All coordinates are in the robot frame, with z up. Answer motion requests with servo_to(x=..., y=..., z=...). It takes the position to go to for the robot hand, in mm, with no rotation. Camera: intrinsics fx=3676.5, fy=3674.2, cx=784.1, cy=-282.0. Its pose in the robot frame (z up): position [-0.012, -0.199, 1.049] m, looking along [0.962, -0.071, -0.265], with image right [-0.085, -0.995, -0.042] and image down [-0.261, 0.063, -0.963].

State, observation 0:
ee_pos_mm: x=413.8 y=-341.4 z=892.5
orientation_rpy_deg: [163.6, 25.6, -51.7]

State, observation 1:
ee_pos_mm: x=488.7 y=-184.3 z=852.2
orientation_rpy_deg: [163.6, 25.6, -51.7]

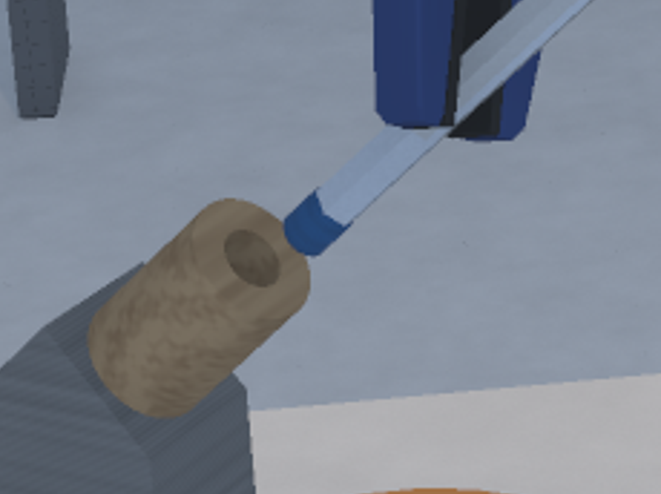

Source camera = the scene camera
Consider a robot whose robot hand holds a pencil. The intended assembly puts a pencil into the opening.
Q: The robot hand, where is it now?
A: x=488.7 y=-184.3 z=852.2
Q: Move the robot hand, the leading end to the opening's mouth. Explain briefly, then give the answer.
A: Now at x=488.7 y=-184.3 z=852.2
Move by x=0.0 y=7.2 z=-2.6
x: 488.7 + 0.0 = 488.7
y: -184.3 + 7.2 = -177.1
z: 852.2 - 2.6 = 849.6
Answer: servo_to(x=488.7, y=-177.1, z=849.6)
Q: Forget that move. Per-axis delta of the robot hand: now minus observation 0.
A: x=74.9 y=157.1 z=-40.3
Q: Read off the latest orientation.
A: [163.6, 25.6, -51.7]
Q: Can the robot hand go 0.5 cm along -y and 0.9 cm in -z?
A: servo_to(x=488.7, y=-189.3, z=843.2)
